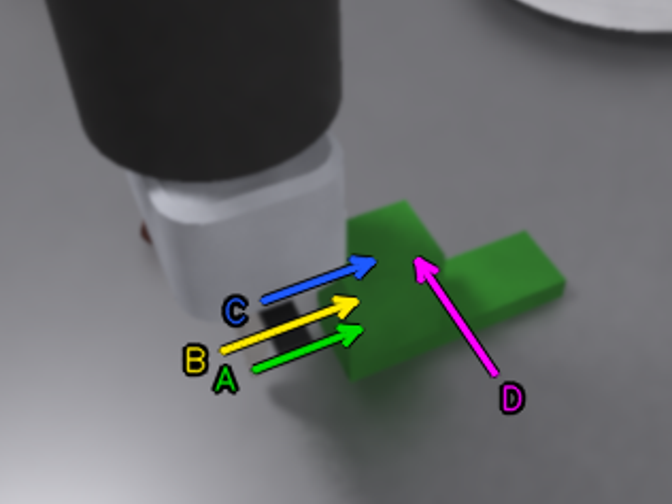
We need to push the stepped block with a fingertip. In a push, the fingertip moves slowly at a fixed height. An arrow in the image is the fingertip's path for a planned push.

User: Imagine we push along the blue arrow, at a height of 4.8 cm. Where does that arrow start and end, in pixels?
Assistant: From [263, 300] to [371, 261]

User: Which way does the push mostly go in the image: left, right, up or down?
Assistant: right

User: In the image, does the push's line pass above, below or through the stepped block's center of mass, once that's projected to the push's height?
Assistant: Through it

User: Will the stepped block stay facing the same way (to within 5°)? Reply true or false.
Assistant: true
